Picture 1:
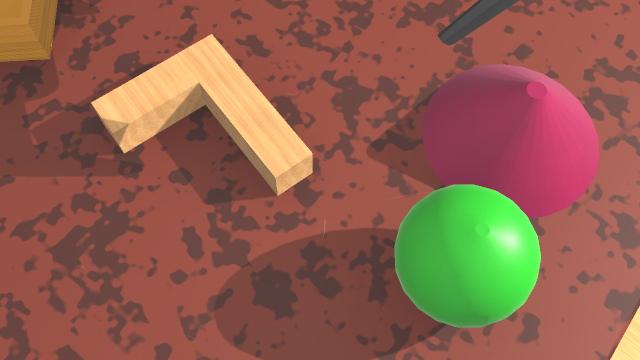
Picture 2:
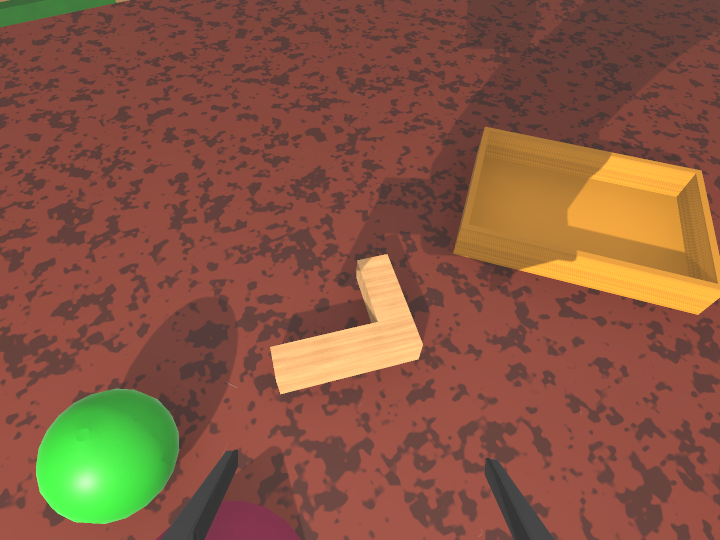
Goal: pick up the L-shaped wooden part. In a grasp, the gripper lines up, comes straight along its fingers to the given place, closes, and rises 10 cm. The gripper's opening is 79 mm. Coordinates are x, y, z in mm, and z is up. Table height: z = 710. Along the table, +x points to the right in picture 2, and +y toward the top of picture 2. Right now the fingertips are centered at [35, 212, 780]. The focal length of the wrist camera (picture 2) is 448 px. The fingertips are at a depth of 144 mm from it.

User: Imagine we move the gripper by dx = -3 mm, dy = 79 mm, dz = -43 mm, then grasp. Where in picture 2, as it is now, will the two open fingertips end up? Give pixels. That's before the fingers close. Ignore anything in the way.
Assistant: [273, 312] and [431, 317]

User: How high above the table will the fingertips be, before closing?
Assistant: 27 mm

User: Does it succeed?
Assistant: No

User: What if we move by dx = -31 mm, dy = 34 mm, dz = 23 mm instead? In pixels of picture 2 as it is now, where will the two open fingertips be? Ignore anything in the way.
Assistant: [145, 326] and [390, 334]

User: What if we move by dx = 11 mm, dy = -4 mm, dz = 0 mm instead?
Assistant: [271, 469] and [520, 477]
